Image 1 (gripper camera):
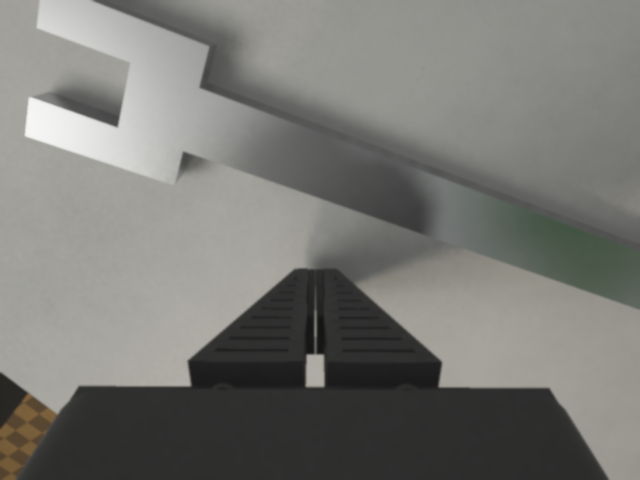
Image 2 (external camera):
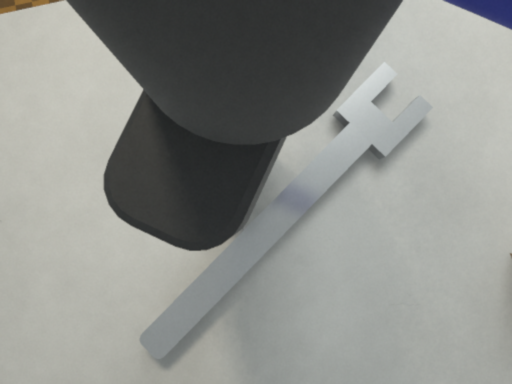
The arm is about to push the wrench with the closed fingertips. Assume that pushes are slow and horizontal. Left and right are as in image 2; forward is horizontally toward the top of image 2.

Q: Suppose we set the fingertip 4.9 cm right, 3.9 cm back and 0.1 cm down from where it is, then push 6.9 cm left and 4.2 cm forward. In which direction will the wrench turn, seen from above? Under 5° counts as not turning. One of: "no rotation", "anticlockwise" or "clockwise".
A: anticlockwise
